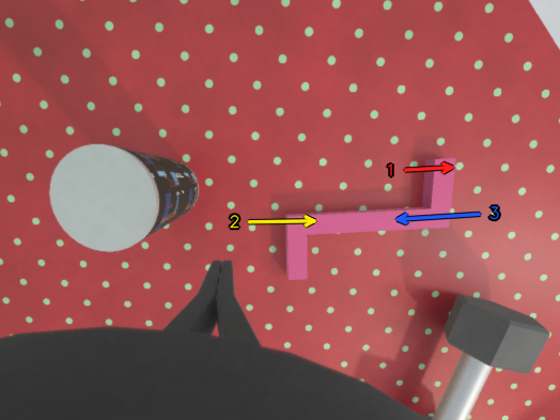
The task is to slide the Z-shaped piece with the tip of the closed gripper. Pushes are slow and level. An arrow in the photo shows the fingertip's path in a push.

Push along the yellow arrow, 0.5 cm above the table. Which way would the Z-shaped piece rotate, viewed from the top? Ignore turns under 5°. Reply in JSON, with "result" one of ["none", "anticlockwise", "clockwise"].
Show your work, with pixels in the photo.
The push goes from (249, 222) to (314, 220).
In the photo, it goes mostly right.
The center of mass is at (365, 220).
The push's line passes through the center of mass.
Pushing right, through the center of mass, slides it with almost no turn.
Answer: {"result": "none"}
